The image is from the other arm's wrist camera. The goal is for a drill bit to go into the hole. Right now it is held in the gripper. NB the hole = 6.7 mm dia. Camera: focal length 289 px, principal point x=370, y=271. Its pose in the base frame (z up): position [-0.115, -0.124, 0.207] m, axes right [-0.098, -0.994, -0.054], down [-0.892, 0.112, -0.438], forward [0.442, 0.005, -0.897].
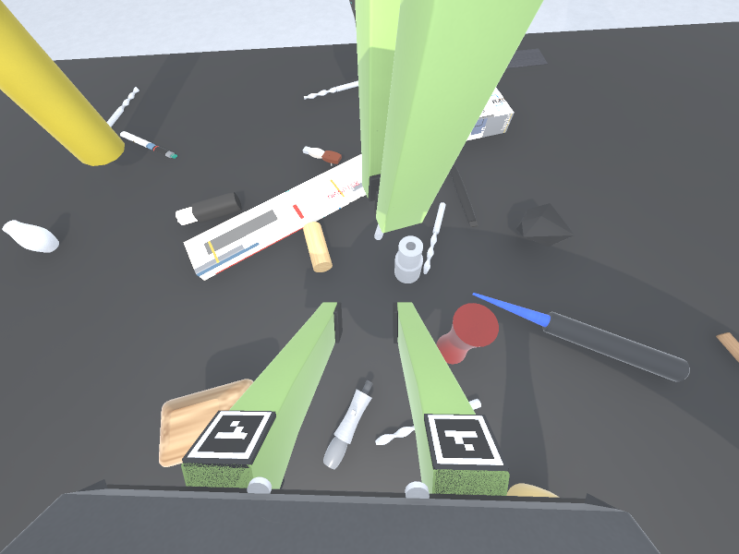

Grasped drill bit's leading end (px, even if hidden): x=378, y=236
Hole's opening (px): x=410, y=246
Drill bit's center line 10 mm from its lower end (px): x=380, y=231
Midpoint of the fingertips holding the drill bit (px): x=391, y=202
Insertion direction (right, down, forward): [0.05, 0.44, 0.90]
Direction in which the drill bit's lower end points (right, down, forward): [-0.09, 0.20, 0.98]
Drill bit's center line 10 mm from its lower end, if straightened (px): x=377, y=227
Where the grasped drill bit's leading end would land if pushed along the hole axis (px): x=378, y=243
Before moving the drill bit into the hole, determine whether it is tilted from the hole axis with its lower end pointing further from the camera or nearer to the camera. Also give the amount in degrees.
14 deg further
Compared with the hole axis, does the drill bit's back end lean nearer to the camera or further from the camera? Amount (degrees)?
14 deg nearer
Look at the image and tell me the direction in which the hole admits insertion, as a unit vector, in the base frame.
[0.00, 0.00, -1.00]
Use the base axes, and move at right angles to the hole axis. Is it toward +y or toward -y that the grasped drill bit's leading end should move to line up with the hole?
-y
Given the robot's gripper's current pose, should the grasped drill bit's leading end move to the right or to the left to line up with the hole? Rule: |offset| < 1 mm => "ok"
Right
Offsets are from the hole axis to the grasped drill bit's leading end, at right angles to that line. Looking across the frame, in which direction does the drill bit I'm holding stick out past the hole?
To the left.
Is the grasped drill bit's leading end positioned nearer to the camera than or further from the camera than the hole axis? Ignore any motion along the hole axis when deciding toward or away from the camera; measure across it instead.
Further
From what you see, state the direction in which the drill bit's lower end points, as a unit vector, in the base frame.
[0.26, 0.12, -0.96]
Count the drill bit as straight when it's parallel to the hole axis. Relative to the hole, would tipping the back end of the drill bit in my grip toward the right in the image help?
No
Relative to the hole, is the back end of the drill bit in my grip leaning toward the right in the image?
Yes
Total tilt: 17 deg
